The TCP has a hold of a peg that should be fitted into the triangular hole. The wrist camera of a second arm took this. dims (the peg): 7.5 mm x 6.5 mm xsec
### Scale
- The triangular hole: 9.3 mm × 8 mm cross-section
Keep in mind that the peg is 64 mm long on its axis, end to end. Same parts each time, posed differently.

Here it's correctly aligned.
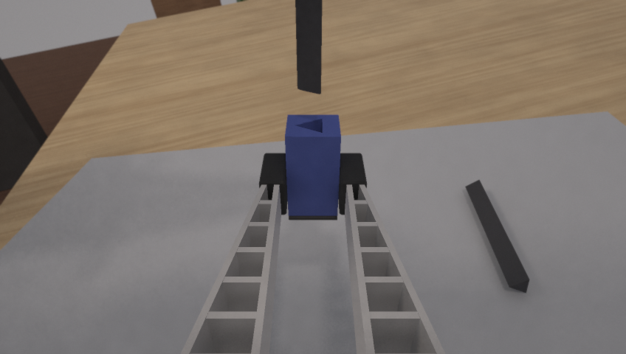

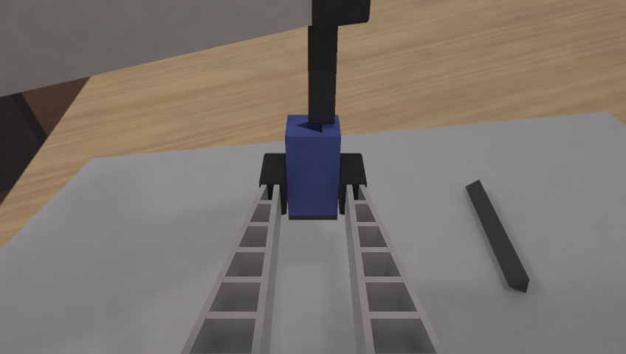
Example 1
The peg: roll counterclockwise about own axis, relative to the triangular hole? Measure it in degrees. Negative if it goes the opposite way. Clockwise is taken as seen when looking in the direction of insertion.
27

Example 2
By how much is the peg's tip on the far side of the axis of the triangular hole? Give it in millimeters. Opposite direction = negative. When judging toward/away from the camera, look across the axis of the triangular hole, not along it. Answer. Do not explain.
-0.1

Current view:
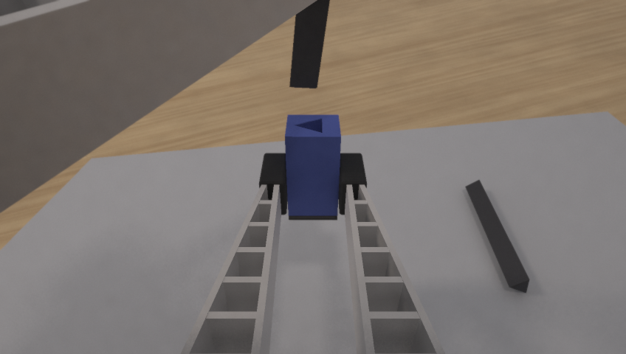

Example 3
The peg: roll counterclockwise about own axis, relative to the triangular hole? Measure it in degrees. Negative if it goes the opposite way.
36

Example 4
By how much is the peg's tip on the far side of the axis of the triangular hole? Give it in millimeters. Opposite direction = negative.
-0.1

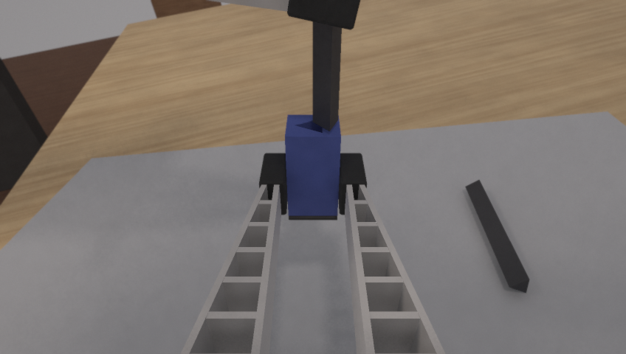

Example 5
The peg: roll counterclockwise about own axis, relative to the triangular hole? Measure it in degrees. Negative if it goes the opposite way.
-21

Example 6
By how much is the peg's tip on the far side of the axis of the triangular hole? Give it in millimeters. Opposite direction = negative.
-2.2

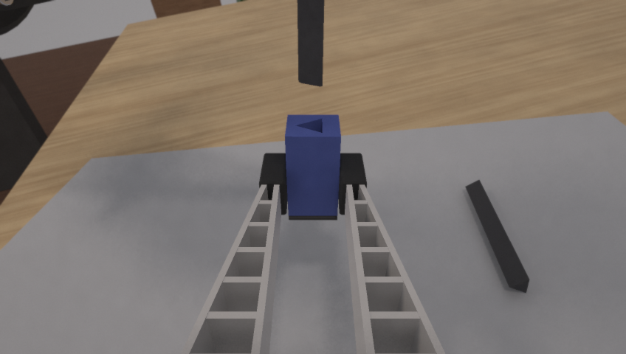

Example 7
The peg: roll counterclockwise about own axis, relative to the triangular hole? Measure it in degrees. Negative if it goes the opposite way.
4

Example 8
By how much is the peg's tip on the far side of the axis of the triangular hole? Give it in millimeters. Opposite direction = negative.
4.1

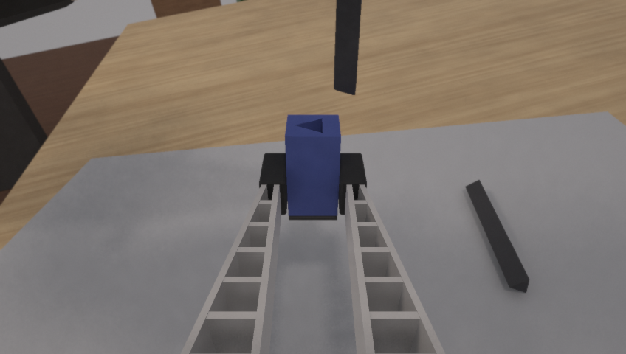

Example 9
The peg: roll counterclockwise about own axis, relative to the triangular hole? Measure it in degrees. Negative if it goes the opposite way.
-7

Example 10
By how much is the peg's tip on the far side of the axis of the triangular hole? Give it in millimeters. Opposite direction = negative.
6.3
